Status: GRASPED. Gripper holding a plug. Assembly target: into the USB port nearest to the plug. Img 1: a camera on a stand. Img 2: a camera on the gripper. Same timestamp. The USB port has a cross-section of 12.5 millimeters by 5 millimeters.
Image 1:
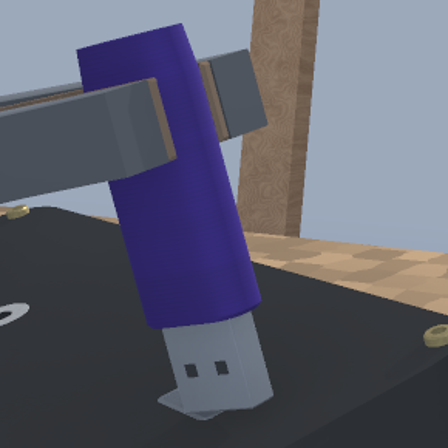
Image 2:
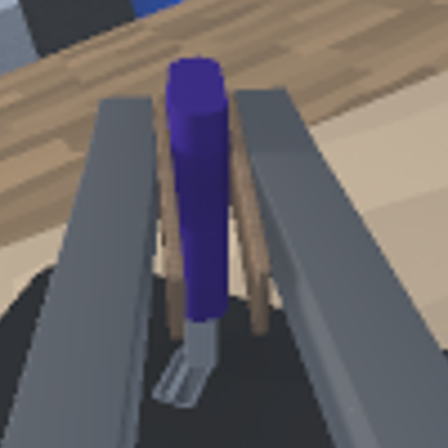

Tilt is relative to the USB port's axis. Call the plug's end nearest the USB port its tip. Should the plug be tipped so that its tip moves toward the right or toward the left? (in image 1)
Its tip should move toward the right.

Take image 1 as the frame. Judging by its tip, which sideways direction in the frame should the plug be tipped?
Right

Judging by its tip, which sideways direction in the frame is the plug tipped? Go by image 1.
Left

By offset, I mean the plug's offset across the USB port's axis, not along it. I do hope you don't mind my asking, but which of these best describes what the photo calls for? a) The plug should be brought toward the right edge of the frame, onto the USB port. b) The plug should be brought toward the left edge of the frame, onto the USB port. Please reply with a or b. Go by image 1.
b

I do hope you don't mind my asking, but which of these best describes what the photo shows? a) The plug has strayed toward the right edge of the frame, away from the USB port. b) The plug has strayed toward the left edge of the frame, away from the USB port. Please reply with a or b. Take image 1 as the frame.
a

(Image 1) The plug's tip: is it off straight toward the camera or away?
Toward, by 9°.

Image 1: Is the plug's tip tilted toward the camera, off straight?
Yes.

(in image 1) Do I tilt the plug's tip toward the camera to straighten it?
No.

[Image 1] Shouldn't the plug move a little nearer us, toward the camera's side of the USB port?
No
